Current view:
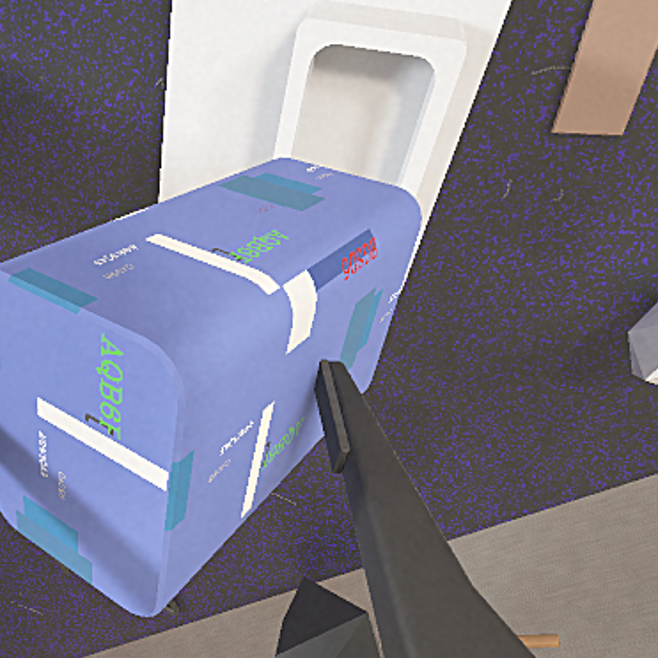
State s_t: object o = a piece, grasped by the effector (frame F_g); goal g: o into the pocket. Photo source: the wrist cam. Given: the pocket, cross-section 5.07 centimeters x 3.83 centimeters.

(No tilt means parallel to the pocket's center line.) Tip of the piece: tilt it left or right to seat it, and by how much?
Left by 20°
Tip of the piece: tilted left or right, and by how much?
Right by 20°
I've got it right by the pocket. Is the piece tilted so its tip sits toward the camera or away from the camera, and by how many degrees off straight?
Tip away from the camera, 6°
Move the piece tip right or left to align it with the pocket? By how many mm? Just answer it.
0.2 mm right
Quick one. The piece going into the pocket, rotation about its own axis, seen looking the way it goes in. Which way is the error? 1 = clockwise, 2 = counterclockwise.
2
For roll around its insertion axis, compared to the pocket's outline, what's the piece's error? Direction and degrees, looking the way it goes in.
Counterclockwise 3°
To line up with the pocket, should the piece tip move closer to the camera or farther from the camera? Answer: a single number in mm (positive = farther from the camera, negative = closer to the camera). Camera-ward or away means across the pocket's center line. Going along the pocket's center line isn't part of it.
0.4
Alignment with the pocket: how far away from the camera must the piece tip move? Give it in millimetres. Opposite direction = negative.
0.4
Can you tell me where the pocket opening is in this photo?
[354, 134]
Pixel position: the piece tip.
[316, 281]
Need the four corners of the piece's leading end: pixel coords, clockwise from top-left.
[266, 154], [427, 197], [363, 399], [235, 344]
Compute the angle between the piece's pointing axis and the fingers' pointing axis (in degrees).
40
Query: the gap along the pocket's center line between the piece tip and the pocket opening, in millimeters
95.5
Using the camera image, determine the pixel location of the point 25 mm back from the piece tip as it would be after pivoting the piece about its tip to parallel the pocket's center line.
[300, 347]
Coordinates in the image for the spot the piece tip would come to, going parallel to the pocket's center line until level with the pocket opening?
[354, 133]
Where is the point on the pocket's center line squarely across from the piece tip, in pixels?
[317, 283]
